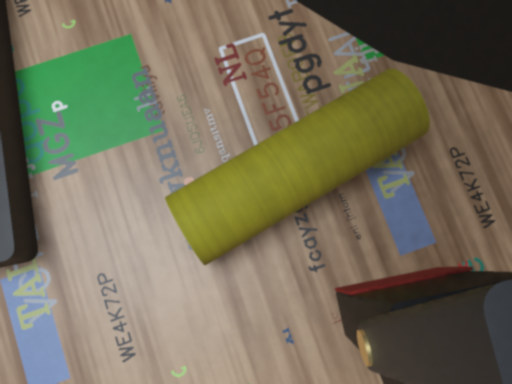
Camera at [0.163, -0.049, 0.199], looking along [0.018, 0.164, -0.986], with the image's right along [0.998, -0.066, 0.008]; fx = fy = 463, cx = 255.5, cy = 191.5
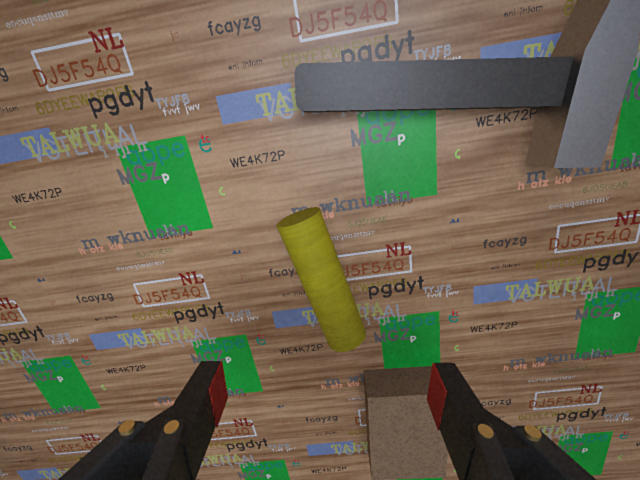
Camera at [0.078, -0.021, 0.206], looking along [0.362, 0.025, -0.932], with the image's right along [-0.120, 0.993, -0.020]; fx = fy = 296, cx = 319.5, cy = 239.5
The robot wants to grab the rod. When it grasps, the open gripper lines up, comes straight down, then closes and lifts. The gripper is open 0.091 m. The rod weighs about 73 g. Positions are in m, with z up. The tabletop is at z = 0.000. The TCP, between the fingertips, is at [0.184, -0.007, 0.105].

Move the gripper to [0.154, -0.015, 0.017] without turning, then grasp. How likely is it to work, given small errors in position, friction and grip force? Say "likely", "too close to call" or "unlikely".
too close to call
